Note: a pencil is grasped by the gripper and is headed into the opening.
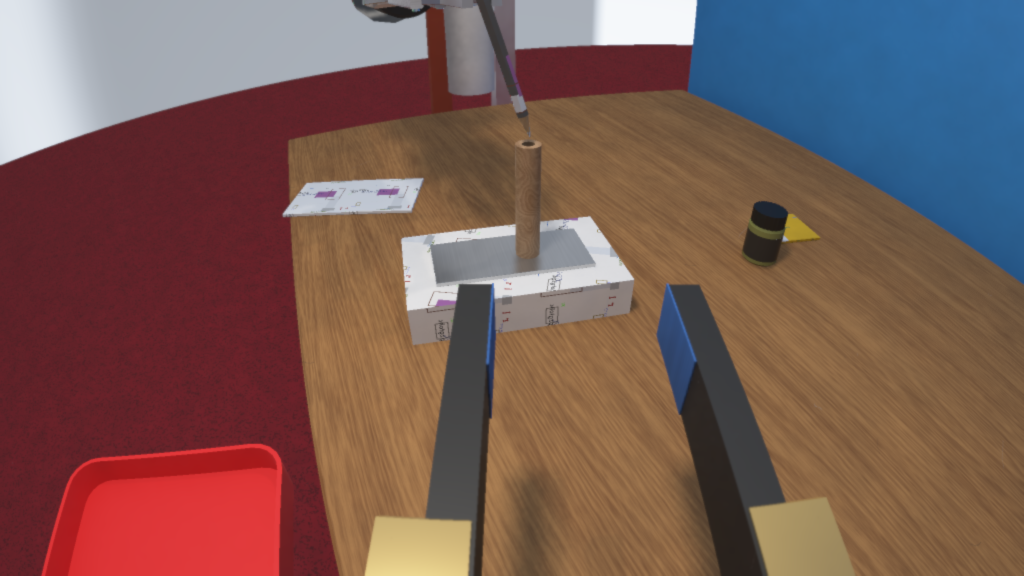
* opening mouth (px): (528, 144)
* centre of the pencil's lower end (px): (530, 137)
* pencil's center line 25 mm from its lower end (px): (518, 101)
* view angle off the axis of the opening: 69.8°
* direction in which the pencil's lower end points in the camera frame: [0.29, 0.69, 0.66]
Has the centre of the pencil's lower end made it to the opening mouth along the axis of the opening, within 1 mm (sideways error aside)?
no
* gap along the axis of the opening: 5 mm
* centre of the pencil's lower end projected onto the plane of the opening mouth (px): (530, 144)
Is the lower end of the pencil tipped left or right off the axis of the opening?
right
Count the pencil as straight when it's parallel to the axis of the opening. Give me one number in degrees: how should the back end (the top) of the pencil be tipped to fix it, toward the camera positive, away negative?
-8.4°
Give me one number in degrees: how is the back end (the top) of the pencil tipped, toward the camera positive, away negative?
+8.4°
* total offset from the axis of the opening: 1 mm
